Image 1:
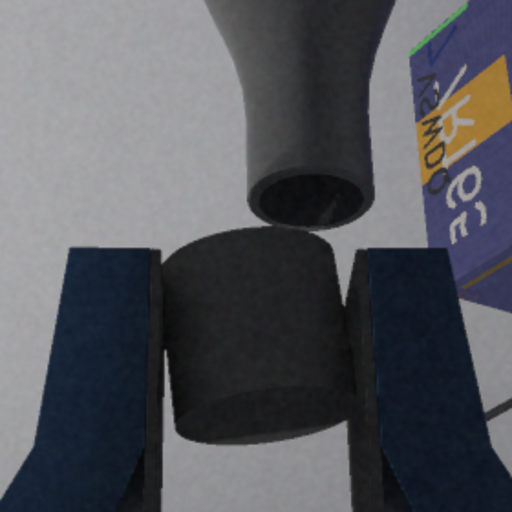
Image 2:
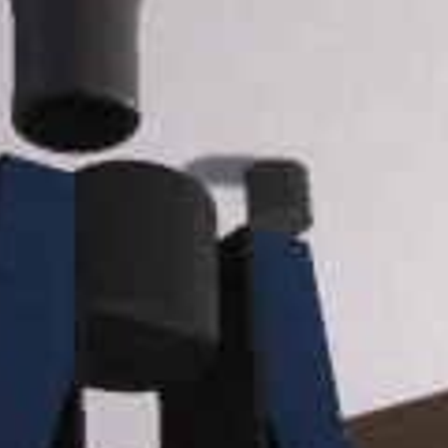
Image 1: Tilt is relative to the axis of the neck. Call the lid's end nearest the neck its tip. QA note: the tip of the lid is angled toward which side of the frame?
Left
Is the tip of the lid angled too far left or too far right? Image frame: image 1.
Too far left
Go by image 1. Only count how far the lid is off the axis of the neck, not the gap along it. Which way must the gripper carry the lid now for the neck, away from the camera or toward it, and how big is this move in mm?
Away from the camera, 1 mm.
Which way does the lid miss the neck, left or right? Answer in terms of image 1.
left
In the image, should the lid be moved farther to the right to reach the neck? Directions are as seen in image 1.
Yes
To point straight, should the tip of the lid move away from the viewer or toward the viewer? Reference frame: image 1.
away
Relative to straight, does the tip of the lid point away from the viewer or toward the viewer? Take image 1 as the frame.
toward
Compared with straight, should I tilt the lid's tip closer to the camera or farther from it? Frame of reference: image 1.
Farther from the camera.
